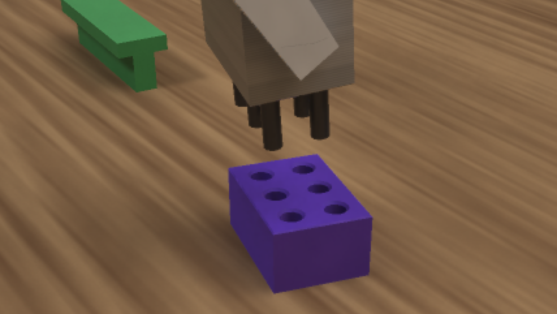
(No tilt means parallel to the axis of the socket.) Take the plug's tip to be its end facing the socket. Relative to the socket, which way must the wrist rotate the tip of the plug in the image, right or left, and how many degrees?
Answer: Left, 3.6 degrees

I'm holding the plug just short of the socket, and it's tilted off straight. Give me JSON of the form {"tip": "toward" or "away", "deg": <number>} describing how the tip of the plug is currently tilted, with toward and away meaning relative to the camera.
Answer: {"tip": "away", "deg": 5.2}

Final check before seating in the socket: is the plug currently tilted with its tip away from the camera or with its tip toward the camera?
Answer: It is tilted with its tip 5.2° away from the camera.

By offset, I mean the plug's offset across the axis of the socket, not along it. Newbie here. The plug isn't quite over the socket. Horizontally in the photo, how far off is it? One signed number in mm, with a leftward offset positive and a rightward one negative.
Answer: +4.2 mm

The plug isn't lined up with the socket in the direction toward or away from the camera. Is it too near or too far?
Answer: Too near
